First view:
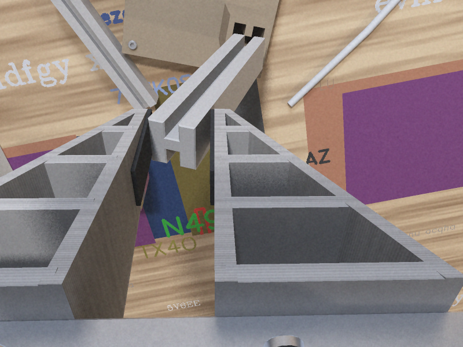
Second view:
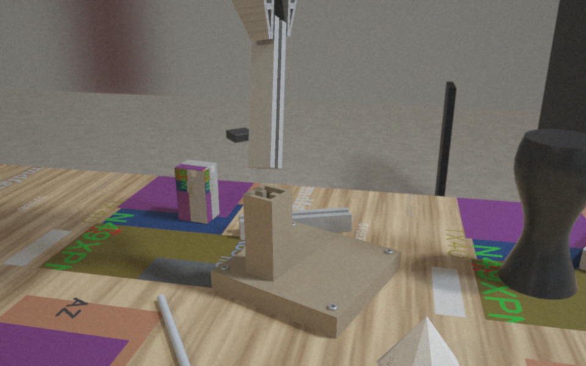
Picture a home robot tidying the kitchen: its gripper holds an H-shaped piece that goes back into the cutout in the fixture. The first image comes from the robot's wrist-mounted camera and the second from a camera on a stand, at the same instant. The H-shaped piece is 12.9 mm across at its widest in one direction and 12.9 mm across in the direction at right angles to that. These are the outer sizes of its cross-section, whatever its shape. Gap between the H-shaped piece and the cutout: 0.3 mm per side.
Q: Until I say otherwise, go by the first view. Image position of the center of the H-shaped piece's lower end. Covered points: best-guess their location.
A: (248, 51)
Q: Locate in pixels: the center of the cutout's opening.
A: (246, 41)
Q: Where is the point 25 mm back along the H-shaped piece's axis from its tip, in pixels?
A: (230, 73)
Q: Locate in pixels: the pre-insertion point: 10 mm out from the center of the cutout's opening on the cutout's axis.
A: (249, 45)
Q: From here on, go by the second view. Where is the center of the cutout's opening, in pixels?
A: (267, 192)
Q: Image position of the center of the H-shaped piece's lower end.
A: (265, 168)
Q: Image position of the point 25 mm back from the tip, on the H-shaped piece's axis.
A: (266, 119)
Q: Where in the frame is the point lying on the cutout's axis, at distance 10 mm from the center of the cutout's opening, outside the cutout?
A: (267, 174)
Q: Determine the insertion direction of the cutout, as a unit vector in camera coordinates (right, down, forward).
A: [0.00, 0.94, 0.35]
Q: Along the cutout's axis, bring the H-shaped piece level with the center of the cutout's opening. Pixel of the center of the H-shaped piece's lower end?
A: (265, 191)
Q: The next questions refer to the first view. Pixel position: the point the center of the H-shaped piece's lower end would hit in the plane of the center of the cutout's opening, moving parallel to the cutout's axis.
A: (245, 44)
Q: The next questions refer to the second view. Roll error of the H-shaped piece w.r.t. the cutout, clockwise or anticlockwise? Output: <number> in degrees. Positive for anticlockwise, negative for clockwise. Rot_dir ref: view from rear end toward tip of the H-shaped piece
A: 8
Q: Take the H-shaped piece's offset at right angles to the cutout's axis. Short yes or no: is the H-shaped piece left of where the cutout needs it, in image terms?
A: Yes
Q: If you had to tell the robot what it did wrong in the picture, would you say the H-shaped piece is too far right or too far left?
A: I'd say it's too far left.
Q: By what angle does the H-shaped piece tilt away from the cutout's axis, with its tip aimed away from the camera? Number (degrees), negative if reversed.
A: -21
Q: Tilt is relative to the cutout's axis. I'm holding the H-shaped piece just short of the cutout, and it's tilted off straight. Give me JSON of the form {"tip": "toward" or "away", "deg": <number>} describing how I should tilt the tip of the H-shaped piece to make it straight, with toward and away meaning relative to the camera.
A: {"tip": "away", "deg": 21}
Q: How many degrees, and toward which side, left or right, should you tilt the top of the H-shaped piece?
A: 3 degrees, left
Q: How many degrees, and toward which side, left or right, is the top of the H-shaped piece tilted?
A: 3 degrees, right
